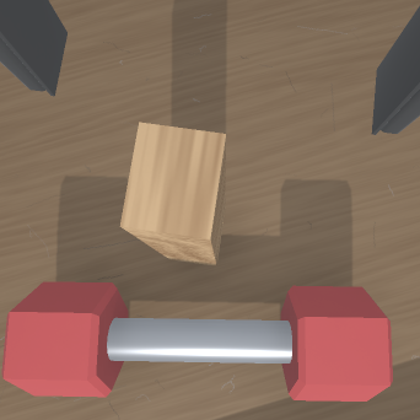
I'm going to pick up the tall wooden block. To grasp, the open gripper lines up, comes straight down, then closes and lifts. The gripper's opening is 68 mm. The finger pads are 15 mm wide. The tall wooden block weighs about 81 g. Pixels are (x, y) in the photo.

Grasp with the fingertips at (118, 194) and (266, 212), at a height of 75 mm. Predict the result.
It's held firmly, and lifts cleanly.
